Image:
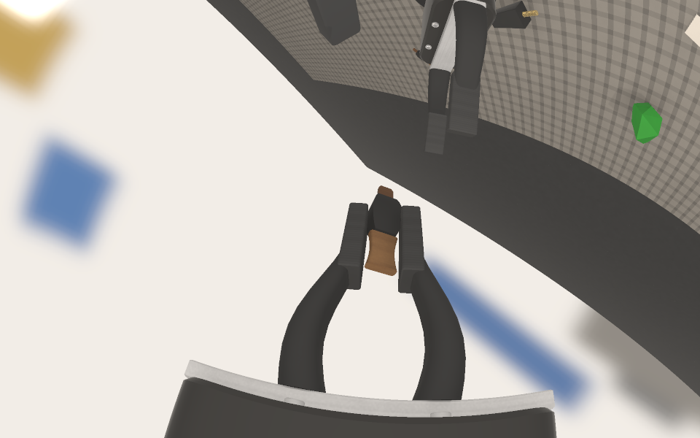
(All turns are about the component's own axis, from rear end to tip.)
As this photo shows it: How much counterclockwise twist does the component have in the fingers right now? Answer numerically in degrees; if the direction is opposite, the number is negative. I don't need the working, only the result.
-20.2

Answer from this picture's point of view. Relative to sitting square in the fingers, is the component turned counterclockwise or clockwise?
clockwise
